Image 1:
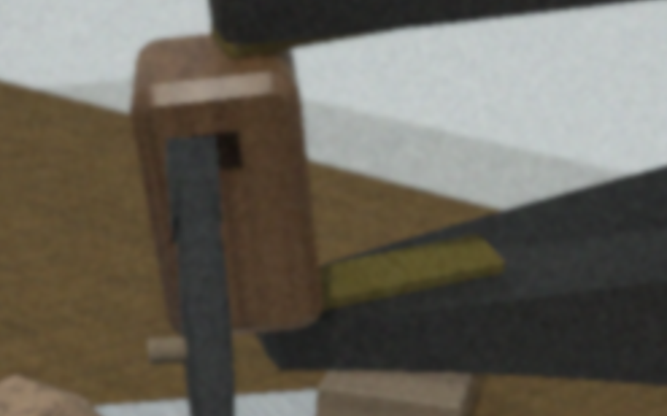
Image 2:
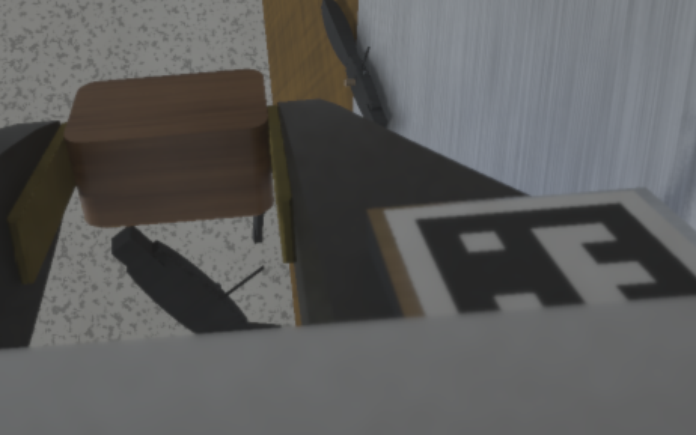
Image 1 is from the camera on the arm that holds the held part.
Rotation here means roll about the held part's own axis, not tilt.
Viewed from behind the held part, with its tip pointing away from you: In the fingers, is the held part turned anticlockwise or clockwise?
Clockwise

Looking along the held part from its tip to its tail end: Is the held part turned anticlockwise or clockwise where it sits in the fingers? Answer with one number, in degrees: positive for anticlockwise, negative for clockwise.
10.0
